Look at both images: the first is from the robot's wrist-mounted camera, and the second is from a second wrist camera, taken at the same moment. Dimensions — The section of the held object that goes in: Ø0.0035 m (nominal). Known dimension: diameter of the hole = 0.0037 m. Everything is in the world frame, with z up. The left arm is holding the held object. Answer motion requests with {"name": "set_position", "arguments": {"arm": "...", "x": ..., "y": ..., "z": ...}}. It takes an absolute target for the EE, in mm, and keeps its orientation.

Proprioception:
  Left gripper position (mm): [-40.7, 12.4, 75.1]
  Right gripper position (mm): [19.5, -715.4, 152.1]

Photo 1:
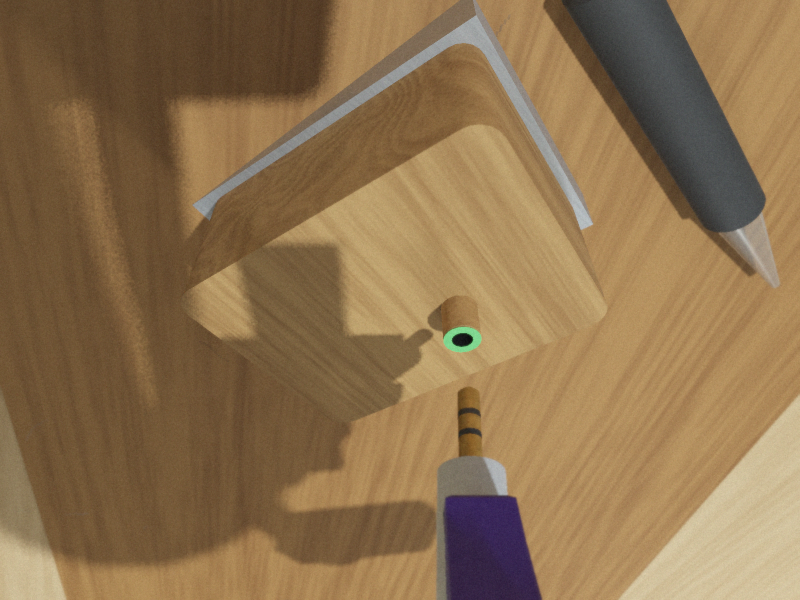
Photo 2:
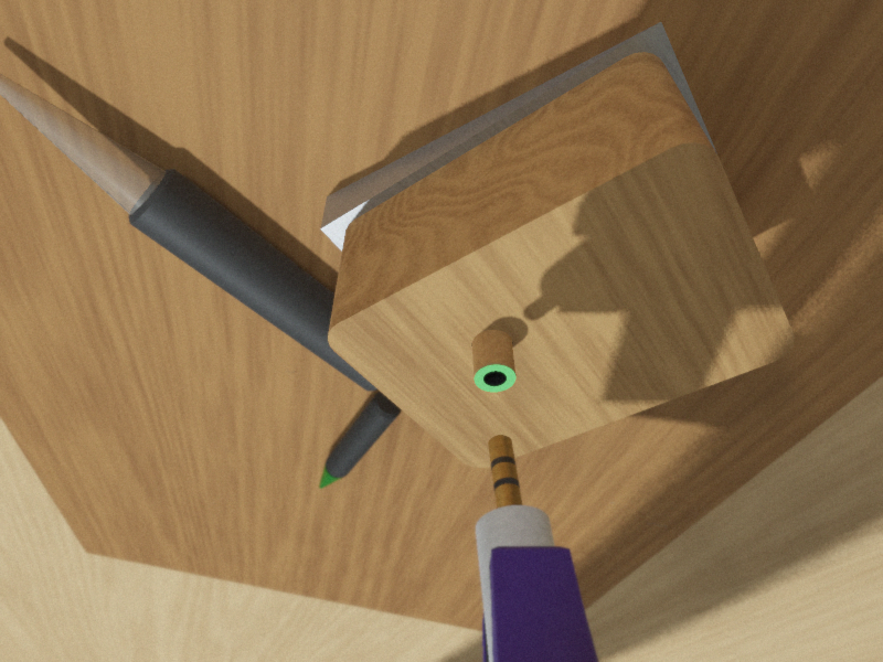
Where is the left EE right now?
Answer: [-40.7, 12.4, 75.1]
